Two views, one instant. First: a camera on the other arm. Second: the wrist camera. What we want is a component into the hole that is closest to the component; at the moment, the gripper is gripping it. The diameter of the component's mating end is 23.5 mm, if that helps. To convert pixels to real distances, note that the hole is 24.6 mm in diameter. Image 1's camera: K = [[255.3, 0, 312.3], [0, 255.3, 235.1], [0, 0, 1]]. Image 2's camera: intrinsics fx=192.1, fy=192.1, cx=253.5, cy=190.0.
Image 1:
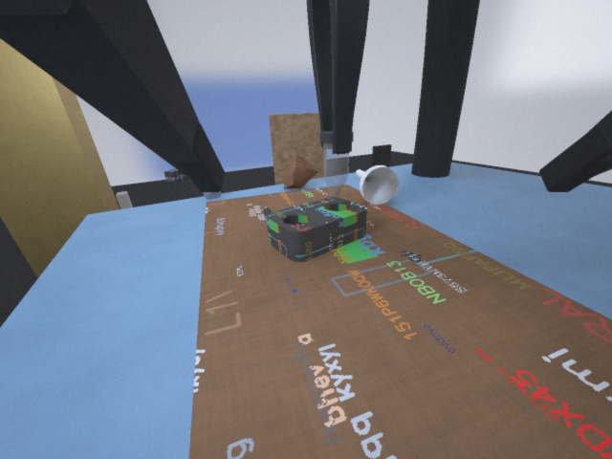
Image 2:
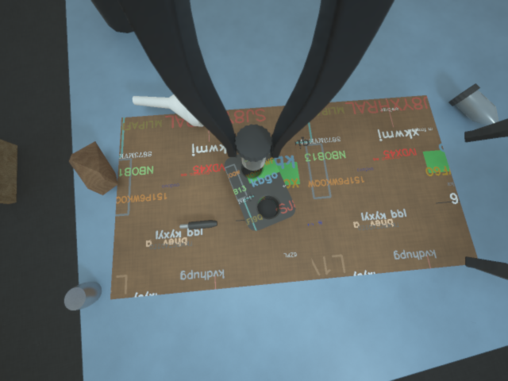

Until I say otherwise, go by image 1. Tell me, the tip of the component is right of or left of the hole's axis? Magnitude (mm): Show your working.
Bottom at (335, 197), hole at (336, 206)
Gap along the axis ≈ 10.2 mm
Pushed straight in, it lands at (335, 207)
Its miss has a component of 1.9 px left
Scale that way ≈ 1.01 px/mm
Offset = 1.9 / 1.01 = 1.9 mm
Answer: left, 1.9 mm

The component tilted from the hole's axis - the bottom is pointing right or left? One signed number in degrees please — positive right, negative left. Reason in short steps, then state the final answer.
Bottom at (335, 197)
30 mm back along its center line: (335, 165)
If it were straight, that would be at (335, 165)
The difference has a component of 0.5 px right
At about 1.09 px/mm, that's 0.5 / 1.09 = 0.5 mm
Its rear end leans asin(0.5 / 30) = 1° that way, so its bottom points left
Answer: -1
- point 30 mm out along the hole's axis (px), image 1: (337, 176)
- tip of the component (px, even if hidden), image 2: (253, 166)
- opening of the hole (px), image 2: (251, 167)
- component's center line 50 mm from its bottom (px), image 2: (253, 145)
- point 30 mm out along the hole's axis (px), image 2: (251, 157)
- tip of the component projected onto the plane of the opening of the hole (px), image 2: (253, 169)
